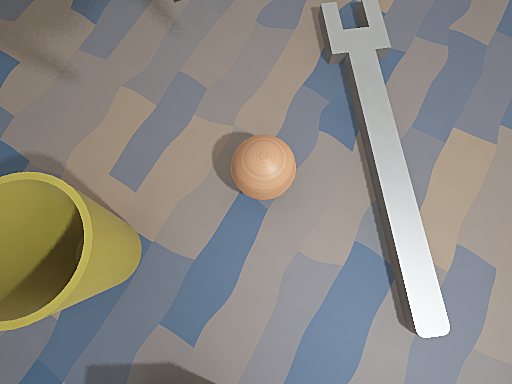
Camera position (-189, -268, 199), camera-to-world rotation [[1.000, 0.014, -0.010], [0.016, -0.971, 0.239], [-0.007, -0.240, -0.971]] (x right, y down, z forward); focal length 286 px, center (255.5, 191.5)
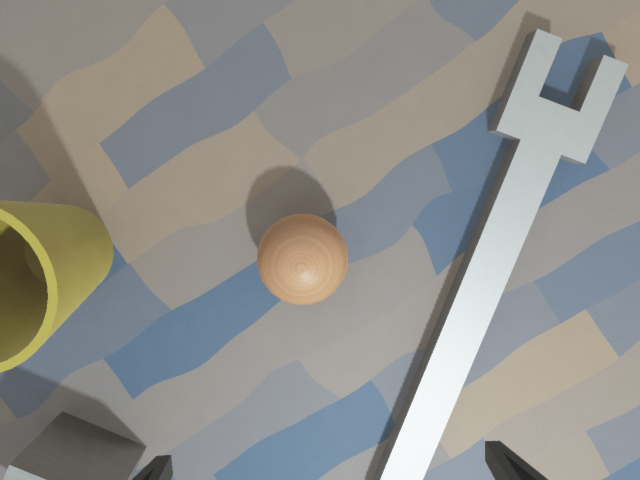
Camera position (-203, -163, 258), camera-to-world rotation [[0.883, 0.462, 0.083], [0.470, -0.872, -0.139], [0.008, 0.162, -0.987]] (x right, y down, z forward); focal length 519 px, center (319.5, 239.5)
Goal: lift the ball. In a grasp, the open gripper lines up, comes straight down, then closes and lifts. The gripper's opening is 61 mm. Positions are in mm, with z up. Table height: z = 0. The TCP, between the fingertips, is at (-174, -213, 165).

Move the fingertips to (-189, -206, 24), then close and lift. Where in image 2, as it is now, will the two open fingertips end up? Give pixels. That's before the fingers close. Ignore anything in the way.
(233, 256) and (366, 250)

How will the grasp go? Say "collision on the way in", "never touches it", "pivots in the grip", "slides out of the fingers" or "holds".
holds
